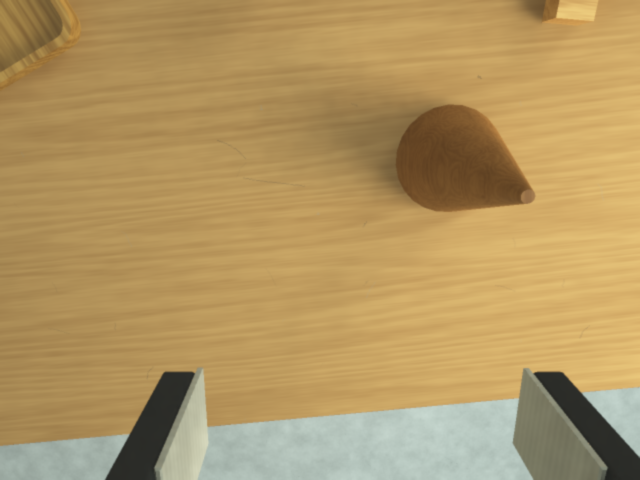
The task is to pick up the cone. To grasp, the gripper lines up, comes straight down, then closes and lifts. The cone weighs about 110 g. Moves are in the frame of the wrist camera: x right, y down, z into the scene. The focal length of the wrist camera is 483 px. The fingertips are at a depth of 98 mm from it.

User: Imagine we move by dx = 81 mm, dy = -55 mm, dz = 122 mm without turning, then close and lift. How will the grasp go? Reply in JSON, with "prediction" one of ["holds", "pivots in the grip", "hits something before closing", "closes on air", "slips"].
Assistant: {"prediction": "holds"}

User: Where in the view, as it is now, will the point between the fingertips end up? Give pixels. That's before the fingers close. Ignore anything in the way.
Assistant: (517, 193)
